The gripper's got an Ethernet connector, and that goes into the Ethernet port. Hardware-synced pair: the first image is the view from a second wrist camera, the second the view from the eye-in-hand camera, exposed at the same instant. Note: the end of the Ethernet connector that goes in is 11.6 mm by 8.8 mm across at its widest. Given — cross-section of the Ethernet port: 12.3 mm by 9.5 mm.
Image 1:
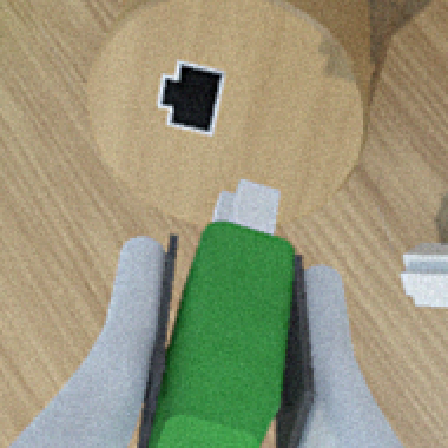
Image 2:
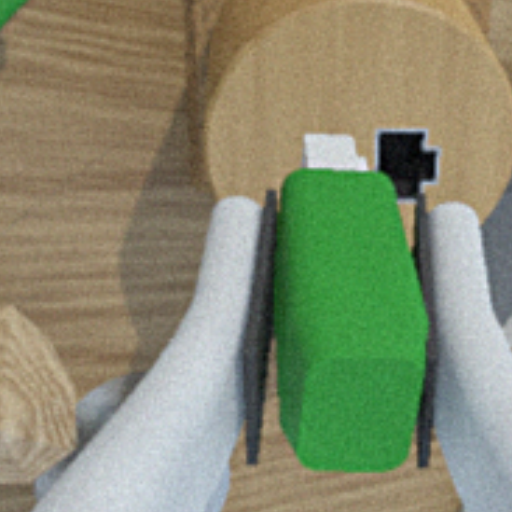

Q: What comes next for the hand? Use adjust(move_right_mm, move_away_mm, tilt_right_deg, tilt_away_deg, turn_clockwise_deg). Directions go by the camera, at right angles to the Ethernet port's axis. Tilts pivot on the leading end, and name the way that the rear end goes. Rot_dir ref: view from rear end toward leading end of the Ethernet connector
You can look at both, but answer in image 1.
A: adjust(-13.6, -7.8, 0, 1, -5)
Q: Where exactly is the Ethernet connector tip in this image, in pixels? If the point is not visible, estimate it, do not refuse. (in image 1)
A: (250, 210)
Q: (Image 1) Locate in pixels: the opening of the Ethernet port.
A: (195, 98)
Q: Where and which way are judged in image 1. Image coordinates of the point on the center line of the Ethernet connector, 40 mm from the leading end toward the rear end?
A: (213, 399)
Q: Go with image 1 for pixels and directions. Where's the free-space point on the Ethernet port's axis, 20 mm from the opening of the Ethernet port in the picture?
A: (174, 164)
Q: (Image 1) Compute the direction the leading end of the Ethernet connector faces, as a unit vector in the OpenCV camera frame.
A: [0.11, -0.55, 0.83]
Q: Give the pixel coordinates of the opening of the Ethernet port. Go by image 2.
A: (399, 166)
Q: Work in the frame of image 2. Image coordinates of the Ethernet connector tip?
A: (323, 171)
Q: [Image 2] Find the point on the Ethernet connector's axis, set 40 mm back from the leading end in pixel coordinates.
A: (350, 355)
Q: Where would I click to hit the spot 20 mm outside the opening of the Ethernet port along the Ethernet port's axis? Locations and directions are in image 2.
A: (419, 232)
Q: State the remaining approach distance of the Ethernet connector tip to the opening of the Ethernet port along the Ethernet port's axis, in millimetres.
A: 16.6 mm
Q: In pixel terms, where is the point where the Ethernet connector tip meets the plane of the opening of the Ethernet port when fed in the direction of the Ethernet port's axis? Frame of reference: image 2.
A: (316, 120)
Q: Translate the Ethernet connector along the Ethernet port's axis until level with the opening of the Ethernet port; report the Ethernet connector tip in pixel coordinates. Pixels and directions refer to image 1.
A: (261, 154)
